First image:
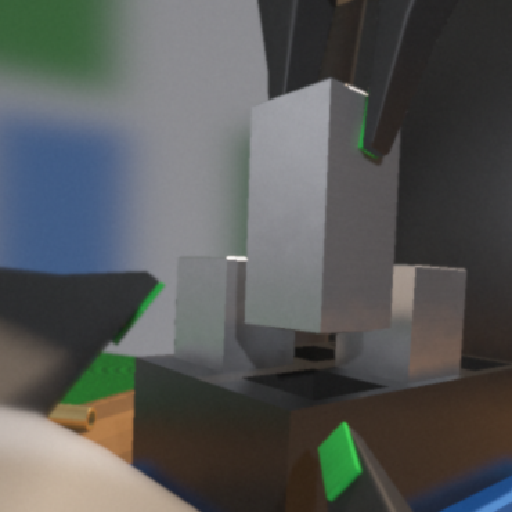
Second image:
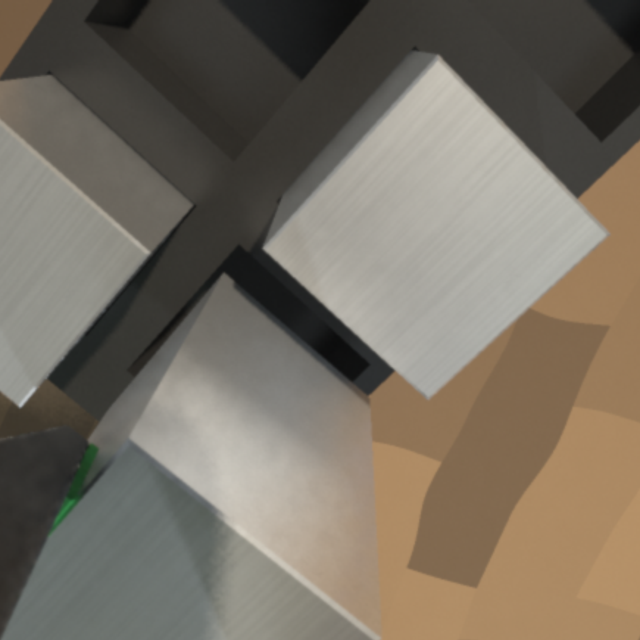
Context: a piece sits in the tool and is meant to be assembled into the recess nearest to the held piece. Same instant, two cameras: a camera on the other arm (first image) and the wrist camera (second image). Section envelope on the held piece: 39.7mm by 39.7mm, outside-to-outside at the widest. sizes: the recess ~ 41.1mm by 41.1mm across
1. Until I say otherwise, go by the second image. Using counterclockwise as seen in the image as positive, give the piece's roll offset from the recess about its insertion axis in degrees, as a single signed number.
2
